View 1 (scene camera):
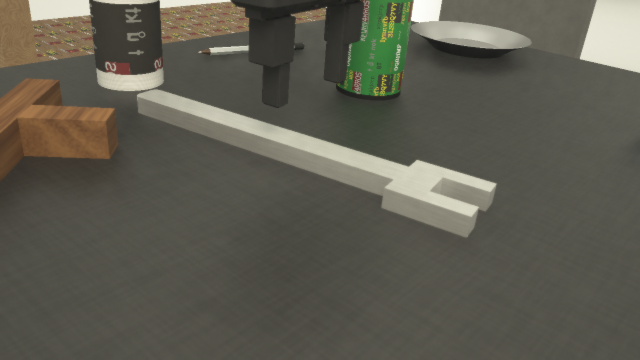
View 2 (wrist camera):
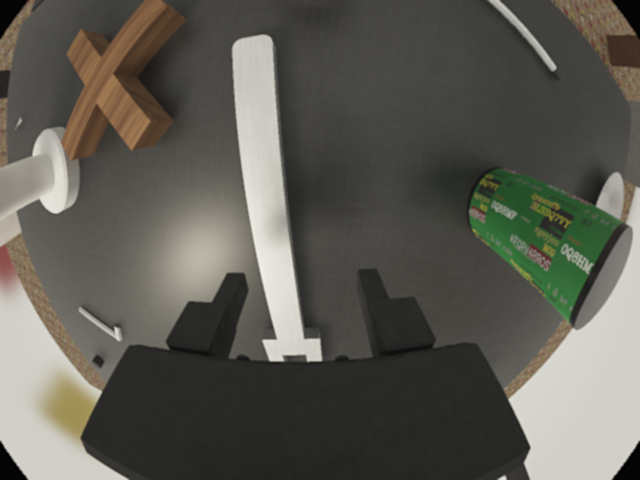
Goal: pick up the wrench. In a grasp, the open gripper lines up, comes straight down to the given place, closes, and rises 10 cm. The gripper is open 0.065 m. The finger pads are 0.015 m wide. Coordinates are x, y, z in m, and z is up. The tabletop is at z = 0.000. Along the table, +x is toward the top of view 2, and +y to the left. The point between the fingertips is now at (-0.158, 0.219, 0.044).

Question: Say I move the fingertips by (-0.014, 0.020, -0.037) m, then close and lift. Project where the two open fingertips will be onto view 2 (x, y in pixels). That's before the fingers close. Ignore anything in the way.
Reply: (237, 268) and (321, 266)

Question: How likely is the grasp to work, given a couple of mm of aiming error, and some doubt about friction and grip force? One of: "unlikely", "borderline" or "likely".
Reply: likely

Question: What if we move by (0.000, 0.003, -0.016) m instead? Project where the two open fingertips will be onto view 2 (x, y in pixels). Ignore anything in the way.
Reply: (248, 266) and (347, 264)
